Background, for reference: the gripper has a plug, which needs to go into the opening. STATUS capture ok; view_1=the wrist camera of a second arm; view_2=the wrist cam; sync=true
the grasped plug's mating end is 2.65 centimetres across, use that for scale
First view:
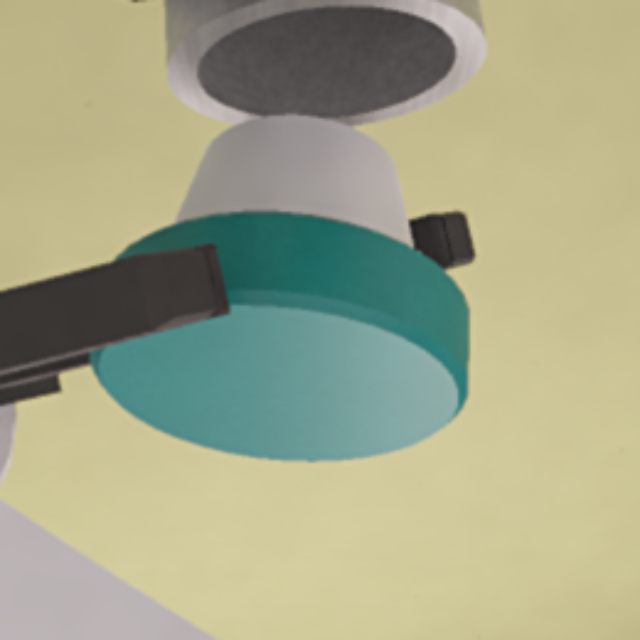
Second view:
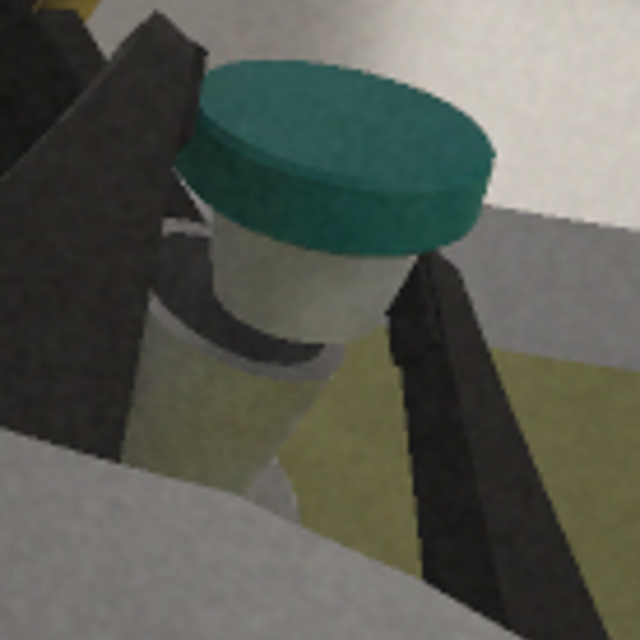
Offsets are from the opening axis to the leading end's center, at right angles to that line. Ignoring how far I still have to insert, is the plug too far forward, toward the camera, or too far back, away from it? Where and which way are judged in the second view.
It's too far forward.
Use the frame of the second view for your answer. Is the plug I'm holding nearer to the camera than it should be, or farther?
It's nearer than it should be.
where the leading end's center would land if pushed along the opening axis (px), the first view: (293,104)
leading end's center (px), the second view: (297,298)
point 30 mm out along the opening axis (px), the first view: (354,350)
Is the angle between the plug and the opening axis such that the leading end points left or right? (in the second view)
right
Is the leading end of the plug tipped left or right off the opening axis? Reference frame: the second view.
right
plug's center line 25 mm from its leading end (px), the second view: (341,121)
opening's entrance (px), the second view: (234,296)
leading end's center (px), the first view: (299,174)
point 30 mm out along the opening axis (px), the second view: (347,119)
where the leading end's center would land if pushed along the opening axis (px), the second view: (266,344)
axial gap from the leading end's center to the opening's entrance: 8 mm
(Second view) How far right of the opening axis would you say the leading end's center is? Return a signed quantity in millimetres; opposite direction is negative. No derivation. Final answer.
7
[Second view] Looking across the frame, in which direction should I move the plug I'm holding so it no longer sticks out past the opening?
To the left.
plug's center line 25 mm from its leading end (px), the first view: (278,385)
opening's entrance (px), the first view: (327,67)
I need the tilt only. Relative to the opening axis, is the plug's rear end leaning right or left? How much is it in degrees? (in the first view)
left, 9°
